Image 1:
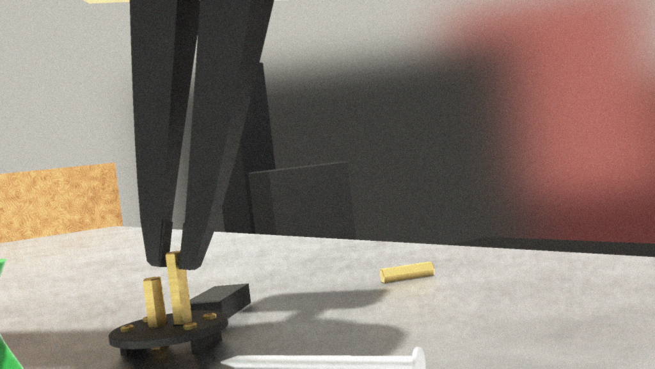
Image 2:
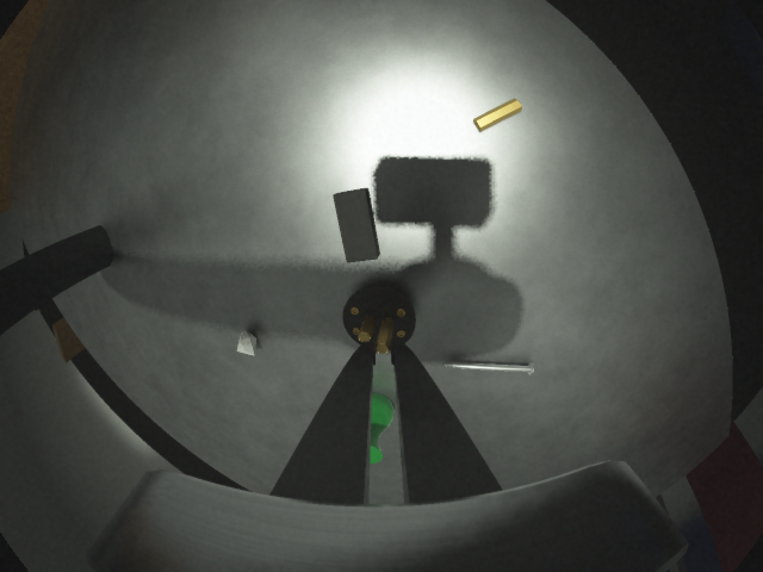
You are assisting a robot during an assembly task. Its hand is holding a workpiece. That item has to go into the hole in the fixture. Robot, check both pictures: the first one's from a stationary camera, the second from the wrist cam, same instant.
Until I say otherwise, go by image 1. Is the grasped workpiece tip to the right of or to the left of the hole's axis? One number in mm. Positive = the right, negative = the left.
0.1
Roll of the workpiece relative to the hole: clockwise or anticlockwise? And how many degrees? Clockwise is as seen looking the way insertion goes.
0°
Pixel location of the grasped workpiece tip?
(183, 323)
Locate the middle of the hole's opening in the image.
(183, 323)
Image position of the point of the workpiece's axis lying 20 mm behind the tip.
(177, 275)
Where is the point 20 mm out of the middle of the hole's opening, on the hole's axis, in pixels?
(177, 276)
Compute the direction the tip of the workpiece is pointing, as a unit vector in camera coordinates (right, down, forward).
[0.12, 0.99, 0.03]
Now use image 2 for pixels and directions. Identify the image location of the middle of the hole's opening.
(388, 321)
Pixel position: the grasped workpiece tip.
(388, 321)
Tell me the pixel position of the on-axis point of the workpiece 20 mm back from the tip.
(384, 338)
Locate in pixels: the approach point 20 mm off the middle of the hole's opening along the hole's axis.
(384, 339)
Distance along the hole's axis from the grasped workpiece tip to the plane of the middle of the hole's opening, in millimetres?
0.2 mm
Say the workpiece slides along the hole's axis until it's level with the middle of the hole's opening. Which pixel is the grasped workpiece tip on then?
(388, 321)
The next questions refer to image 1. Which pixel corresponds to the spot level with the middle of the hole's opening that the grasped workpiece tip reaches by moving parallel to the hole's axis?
(183, 323)
